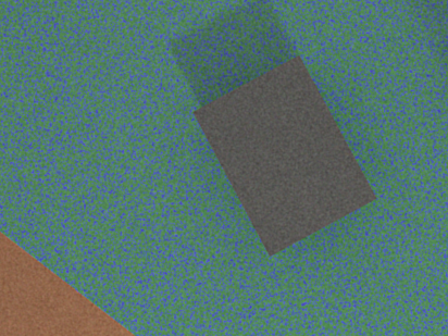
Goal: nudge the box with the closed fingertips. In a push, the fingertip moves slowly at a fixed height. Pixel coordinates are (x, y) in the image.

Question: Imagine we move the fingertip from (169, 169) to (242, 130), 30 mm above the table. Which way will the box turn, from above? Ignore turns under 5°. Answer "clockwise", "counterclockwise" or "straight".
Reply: clockwise

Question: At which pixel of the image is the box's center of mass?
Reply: (285, 155)
